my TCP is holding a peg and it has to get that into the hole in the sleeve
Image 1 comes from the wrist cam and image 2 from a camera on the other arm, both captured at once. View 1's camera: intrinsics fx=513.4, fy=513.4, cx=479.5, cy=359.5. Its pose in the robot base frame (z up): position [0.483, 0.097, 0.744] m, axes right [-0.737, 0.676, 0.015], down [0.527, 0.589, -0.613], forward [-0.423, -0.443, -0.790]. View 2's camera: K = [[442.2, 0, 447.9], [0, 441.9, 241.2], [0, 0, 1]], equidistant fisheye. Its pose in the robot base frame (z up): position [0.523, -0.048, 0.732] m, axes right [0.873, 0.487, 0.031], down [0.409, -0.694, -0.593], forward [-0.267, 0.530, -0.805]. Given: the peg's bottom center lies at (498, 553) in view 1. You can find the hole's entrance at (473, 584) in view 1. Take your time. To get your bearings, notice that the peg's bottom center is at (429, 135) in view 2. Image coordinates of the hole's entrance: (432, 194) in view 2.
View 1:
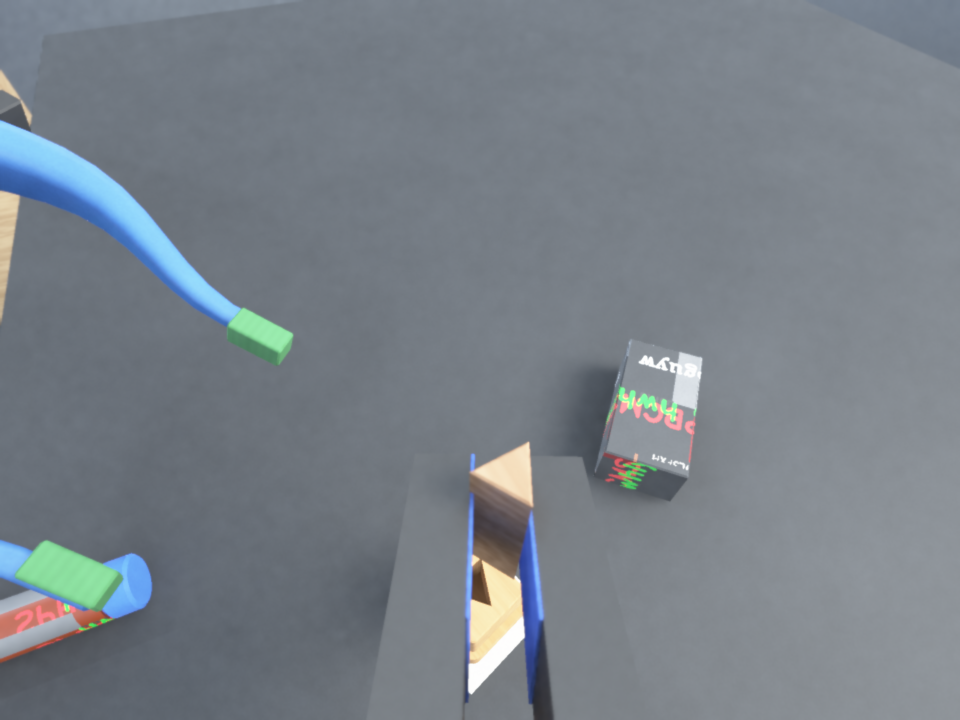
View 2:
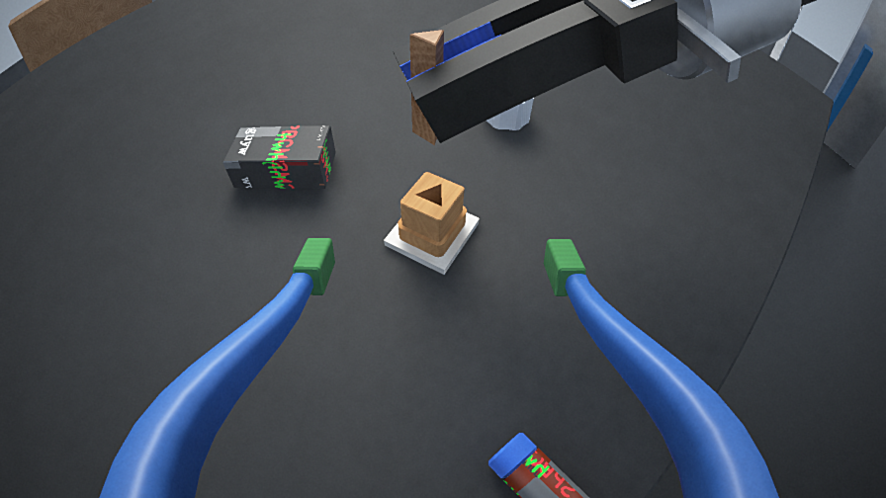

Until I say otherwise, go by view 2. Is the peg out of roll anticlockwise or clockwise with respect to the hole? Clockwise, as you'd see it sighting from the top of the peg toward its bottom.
Clockwise
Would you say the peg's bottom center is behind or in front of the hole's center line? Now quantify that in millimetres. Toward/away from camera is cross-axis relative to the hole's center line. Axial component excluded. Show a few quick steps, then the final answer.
View 2: bottom at (429, 135), hole at (432, 194)
View 1: bottom at (498, 553), hole at (473, 584)
Let g be the gap along the axis, d the offset away from view 2's camera, and s the offset to the right in view 2
s ≈ -1.5 mm
In view 2 it looks 24.4 mm out along the axis: 0.68 g + 0.74 d = 24.4
In view 1 it looks 6.2 mm across the axis (right is positive): 0.96 d - 0.28 s = 6.2
Solving: g = 29.3 mm, d = 6.0 mm
Final answer: Behind, 6.0 mm
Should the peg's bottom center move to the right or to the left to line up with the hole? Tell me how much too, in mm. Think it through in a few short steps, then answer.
Bottom at (429, 135), hole at (432, 194)
Gap along the axis ≈ 29.6 mm
Pushed straight in, it lands at (429, 184)
Its miss has a component of 3.3 px to the left
Scale that way ≈ 2.21 px/mm
Offset = 3.3 / 2.21 = 1.5 mm
Final answer: Right, 1.5 mm
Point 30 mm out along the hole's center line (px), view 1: (473, 551)
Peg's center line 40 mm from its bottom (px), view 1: (508, 485)
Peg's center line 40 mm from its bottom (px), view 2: (429, 49)
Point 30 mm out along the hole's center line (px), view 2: (433, 144)
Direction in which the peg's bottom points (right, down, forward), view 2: [-0.03, 0.59, 0.80]
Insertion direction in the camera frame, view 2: [-0.03, 0.59, 0.80]
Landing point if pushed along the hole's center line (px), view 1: (494, 585)
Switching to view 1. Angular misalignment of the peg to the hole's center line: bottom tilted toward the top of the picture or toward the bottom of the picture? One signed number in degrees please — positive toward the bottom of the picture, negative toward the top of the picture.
0
